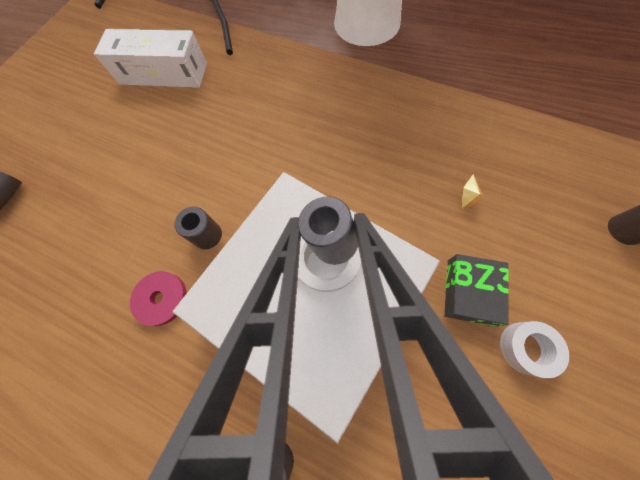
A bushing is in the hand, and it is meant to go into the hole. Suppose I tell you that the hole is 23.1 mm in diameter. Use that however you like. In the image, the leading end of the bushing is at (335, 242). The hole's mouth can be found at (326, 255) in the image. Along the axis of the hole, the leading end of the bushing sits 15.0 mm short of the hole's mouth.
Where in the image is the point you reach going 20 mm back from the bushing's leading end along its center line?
(326, 224)
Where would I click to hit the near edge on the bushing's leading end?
(336, 264)
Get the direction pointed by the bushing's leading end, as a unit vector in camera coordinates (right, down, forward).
[0.24, 0.34, 0.91]
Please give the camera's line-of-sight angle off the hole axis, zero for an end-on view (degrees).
16°
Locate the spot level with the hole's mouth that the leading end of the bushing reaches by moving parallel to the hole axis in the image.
(335, 252)
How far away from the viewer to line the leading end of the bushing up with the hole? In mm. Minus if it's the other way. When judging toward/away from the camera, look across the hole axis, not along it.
-1.4
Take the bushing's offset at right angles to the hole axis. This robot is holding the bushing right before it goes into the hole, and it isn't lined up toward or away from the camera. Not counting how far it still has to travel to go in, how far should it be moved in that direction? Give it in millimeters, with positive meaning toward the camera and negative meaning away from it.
+1.4 mm
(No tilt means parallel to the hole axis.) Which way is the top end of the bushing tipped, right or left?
It's tipped left.
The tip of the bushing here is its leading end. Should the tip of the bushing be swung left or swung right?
It should be swung left.
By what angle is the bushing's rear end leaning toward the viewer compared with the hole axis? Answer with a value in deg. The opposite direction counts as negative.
-2
